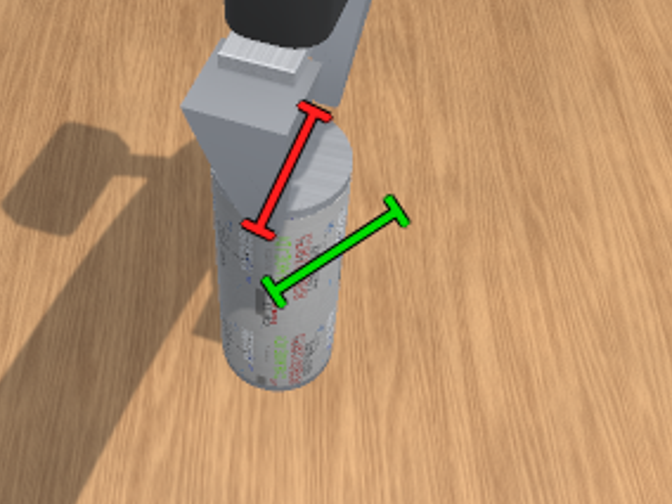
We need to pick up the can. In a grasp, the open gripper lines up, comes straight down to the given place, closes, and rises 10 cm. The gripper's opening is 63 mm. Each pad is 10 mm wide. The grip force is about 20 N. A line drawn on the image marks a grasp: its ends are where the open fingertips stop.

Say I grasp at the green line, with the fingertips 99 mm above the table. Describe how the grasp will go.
It slips out as the fingers close.
